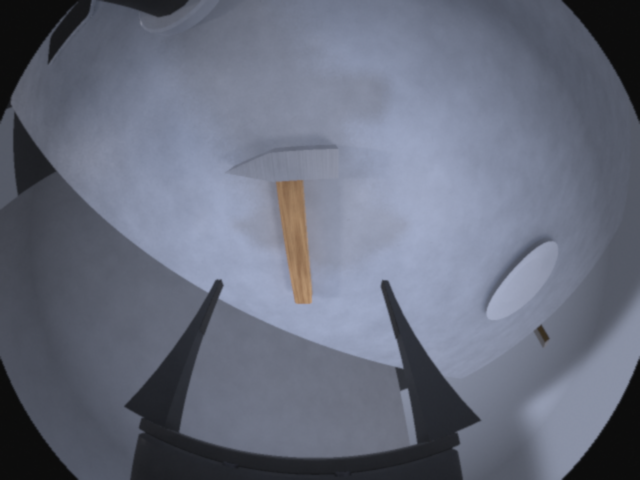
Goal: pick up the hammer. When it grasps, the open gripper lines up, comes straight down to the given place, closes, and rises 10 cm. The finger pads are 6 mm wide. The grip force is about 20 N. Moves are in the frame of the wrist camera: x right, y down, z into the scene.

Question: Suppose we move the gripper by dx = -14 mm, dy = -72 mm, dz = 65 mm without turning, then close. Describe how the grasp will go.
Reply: It's held firmly, and lifts cleanly.
